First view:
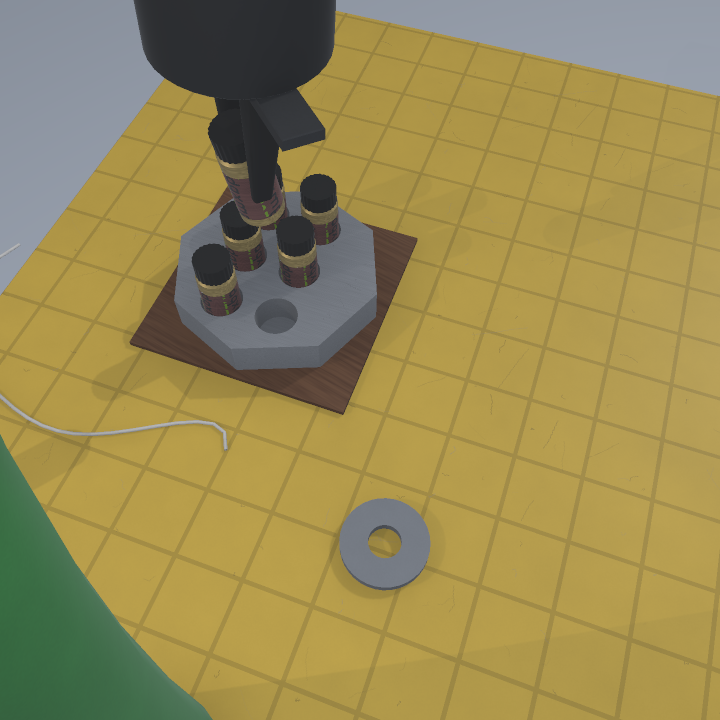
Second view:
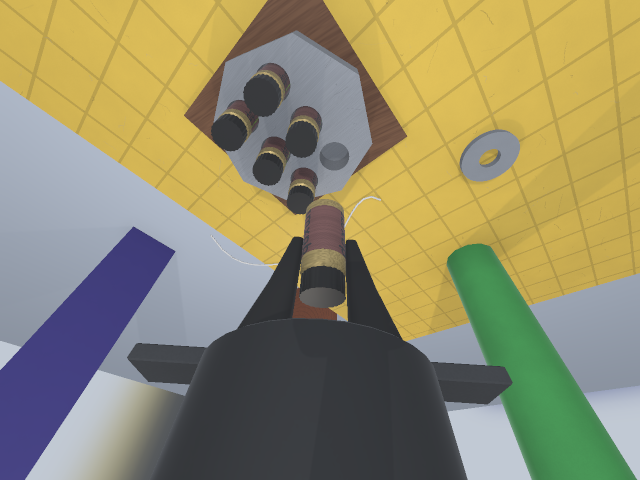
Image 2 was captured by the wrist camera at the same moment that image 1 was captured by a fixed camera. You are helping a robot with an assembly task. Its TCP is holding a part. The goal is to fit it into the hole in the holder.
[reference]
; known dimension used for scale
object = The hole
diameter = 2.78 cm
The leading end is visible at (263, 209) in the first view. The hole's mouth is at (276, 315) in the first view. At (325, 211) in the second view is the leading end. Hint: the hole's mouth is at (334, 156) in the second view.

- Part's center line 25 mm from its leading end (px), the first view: (251, 179)
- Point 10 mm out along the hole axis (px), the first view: (274, 306)
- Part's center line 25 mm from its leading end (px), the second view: (324, 240)
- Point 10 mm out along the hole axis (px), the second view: (334, 161)
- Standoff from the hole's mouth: 90.8 mm
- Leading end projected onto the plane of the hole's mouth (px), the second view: (328, 152)
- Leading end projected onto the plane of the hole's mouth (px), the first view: (278, 307)

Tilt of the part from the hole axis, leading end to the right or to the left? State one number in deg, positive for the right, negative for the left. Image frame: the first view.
8

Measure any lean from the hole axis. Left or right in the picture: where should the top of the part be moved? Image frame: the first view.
Right

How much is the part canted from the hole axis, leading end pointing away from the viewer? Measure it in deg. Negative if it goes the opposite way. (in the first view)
4

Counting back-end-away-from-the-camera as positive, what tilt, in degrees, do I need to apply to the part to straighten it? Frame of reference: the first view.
4 degrees

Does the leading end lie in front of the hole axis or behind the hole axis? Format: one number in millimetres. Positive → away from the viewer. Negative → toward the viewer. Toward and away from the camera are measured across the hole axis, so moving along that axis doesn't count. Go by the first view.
6.4

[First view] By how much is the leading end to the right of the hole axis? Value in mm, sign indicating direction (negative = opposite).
2.3

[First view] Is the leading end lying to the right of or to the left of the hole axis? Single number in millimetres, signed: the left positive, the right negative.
-2.3
